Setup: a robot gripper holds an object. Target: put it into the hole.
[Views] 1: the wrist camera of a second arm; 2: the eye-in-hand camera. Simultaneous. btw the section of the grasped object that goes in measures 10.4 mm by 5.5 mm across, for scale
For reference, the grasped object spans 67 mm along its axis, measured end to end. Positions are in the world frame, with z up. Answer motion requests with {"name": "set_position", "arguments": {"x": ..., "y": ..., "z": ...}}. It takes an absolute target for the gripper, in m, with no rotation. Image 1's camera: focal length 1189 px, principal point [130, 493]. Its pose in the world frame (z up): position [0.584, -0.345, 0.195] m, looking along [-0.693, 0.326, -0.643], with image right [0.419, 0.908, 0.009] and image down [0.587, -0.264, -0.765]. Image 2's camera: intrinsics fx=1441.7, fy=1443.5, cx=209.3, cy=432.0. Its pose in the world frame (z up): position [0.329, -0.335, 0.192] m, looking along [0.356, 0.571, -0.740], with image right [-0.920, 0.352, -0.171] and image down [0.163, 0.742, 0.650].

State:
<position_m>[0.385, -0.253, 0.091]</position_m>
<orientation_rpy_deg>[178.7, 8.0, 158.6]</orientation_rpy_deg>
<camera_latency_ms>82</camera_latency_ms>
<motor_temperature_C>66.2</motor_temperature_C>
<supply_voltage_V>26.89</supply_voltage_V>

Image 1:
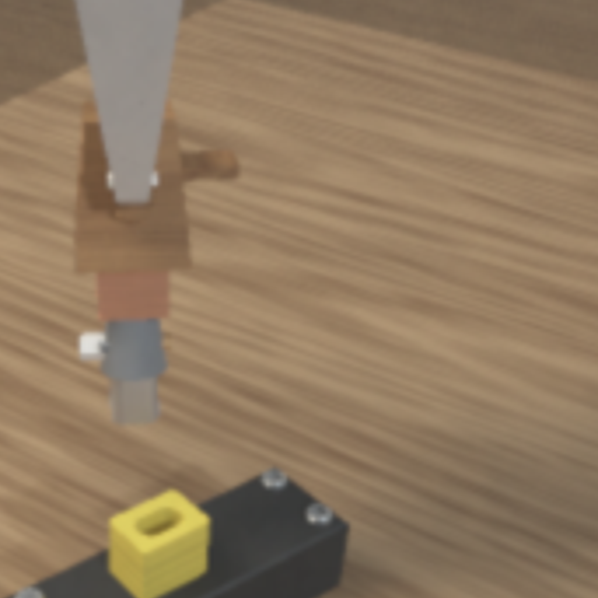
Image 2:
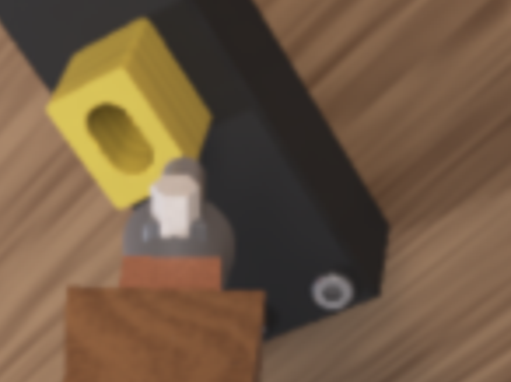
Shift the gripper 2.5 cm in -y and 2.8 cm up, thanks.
{"name": "set_position", "arguments": {"x": 0.385, "y": -0.278, "z": 0.119}}
